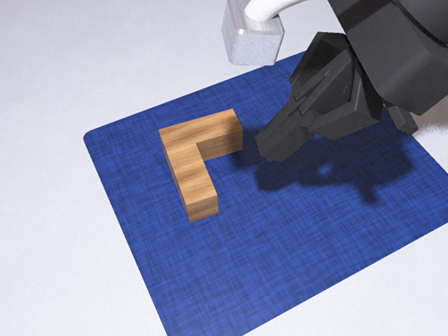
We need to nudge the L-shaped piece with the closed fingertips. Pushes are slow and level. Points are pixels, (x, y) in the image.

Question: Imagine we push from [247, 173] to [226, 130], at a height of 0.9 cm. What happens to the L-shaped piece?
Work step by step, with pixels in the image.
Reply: In the image, it goes mostly up.
The center of mass is at [197, 158]. Projected to the push's height, it's at [198, 162].
The push's line passes right of the center of mass.
Pushing up, right of the center of mass, turns it counterclockwise.
Answer: It slides, and turns counterclockwise by about 30° (seen from above).
